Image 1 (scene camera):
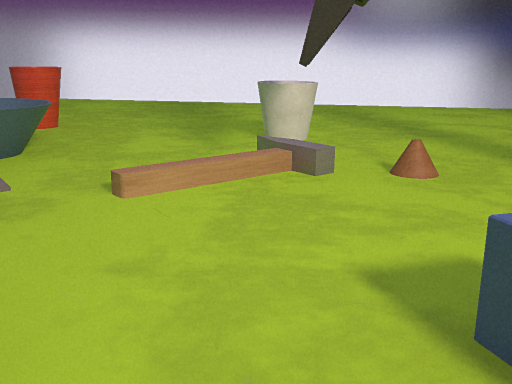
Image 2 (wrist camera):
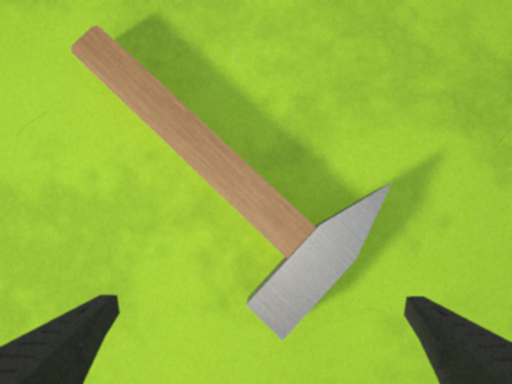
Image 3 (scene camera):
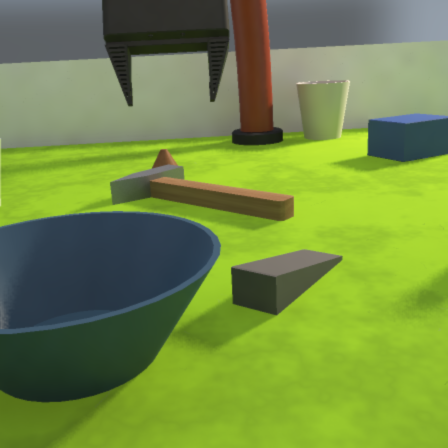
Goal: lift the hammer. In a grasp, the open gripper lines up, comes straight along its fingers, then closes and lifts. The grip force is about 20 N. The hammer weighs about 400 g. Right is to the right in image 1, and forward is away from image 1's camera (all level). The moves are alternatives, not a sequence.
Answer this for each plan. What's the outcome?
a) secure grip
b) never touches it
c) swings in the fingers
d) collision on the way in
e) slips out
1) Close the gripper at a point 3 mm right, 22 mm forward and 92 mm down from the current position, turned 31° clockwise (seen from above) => a
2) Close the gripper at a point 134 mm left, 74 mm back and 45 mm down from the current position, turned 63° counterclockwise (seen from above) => b
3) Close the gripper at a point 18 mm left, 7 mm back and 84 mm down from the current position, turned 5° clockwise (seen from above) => d
